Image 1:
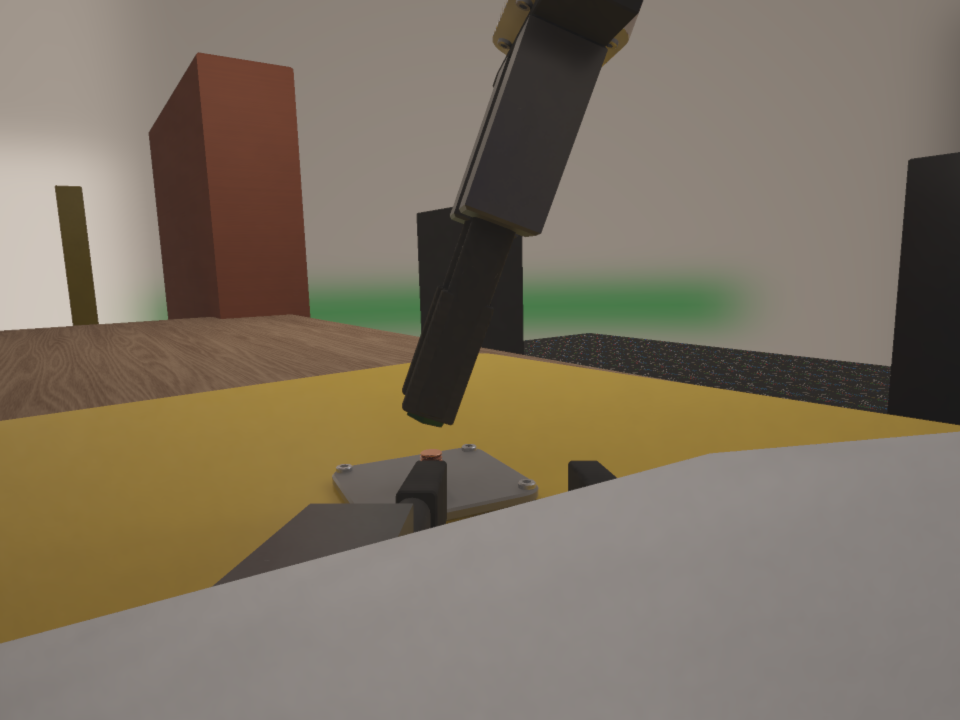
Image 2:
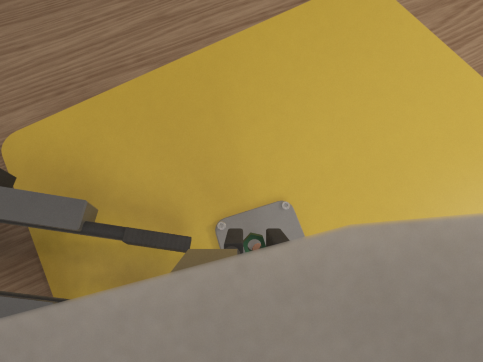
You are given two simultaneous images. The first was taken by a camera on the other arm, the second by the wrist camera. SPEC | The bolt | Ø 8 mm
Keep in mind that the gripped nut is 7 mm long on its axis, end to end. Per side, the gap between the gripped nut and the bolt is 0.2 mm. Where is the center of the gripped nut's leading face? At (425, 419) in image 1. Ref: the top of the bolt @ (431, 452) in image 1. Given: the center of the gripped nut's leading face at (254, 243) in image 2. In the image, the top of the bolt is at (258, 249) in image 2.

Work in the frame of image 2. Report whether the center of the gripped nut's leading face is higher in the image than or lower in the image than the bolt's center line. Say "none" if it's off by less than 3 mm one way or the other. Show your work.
Bottom at (254, 243), bolt at (258, 249)
Gap along the axis ≈ 13.0 mm
Pushed straight on, it lands at (252, 246)
Its miss has a component of 2.5 px toward the top of the picture
Scale that way ≈ 1.54 px/mm
Offset = 2.5 / 1.54 = 1.6 mm
Answer: none
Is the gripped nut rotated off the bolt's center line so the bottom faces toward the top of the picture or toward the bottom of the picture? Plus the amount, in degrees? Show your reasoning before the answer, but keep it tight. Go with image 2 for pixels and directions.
Bottom at (254, 243)
10 mm back along its center line: (254, 247)
If it were straight, that would be at (255, 241)
The difference has a component of 6.2 px toward the bottom of the picture
At about 1.74 px/mm, that's 6.2 / 1.74 = 3.6 mm
Its tail end leans asin(3.6 / 10) = 21° that way, so its bottom points toward the top of the picture
Answer: 21 degrees up
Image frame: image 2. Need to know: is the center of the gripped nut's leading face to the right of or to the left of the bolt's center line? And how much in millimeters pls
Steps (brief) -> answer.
Bottom at (254, 243), bolt at (258, 249)
Gap along the axis ≈ 13.0 mm
Pushed straight on, it lands at (252, 246)
Its miss has a component of 5.6 px to the left
Scale that way ≈ 1.52 px/mm
Offset = 5.6 / 1.52 = 3.7 mm
Answer: 3.7 mm left
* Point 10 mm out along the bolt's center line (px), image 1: (430, 424)
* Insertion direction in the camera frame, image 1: [0.02, 0.99, 0.16]
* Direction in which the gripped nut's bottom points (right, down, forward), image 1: [-0.34, 0.93, 0.12]
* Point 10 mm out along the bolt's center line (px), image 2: (259, 247)
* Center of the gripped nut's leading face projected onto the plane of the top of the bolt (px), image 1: (427, 455)
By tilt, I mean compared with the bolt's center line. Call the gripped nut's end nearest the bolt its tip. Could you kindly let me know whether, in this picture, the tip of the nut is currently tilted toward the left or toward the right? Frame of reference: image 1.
The tip is tilted toward the left.
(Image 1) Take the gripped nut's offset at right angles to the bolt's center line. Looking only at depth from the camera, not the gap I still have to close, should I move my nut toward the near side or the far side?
Toward the far side.
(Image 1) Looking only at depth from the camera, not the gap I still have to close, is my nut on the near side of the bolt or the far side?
It's on the near side.
